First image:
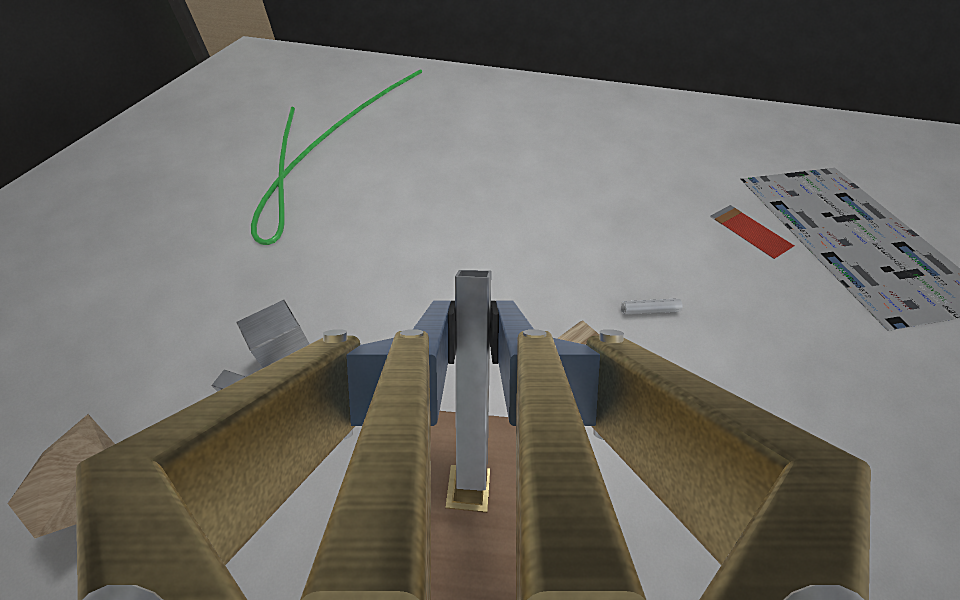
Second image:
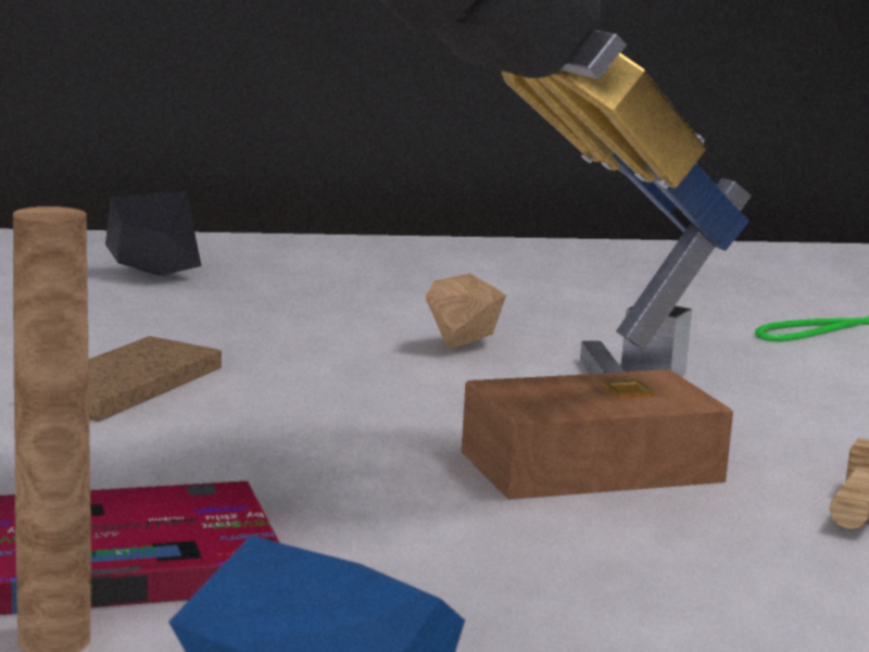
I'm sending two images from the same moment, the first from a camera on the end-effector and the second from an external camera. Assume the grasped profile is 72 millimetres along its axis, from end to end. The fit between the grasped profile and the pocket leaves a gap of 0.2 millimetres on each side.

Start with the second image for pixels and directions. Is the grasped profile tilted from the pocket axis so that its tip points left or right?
Left
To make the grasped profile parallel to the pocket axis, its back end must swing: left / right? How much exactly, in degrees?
29° left
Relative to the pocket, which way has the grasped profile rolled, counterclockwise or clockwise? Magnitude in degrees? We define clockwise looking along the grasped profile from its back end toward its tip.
0°
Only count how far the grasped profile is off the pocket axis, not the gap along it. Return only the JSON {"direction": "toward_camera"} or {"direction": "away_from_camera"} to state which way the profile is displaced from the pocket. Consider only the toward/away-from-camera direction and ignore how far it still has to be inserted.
{"direction": "toward_camera"}
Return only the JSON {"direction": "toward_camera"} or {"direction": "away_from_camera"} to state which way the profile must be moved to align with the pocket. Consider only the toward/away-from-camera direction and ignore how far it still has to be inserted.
{"direction": "away_from_camera"}
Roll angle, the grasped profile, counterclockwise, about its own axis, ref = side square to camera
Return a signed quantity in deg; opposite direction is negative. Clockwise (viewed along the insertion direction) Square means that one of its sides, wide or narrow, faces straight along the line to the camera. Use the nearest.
30
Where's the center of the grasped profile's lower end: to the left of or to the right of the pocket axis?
Left
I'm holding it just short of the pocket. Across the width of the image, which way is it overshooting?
To the left.
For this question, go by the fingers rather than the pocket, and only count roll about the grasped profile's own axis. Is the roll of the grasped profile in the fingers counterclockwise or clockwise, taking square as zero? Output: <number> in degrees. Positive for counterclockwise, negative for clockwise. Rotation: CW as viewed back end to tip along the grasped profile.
-5
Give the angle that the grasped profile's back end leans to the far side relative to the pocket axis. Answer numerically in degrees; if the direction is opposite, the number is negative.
21
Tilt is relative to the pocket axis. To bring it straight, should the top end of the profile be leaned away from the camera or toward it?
Lean it 21 degrees toward the camera.
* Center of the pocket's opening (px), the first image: [468, 487]
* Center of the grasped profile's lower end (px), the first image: [472, 479]
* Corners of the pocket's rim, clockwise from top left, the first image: [456, 472], [483, 474], [480, 503], [453, 500]
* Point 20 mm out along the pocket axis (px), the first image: [468, 471]
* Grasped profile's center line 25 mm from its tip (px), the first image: [472, 414]
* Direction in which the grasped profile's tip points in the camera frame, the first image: [-0.01, 0.96, 0.28]
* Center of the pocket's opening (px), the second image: [629, 387]
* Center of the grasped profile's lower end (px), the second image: [629, 340]
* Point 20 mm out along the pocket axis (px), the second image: [633, 337]
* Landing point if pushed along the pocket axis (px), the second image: [625, 388]
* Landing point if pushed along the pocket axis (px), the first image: [471, 494]
